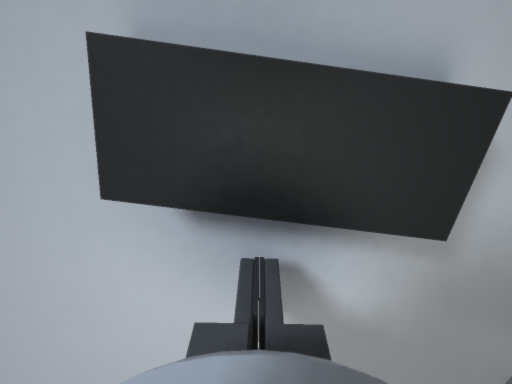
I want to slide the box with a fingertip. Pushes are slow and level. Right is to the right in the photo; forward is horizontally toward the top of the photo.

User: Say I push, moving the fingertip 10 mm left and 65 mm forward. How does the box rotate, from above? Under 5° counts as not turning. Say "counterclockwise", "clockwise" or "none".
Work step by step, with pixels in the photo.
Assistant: The push goes from [259, 277] to [229, 116].
In the photo, it goes mostly up.
The center of mass is at [285, 137].
The push's line passes left of the center of mass.
Pushing up, left of the center of mass, turns it clockwise.
Answer: clockwise
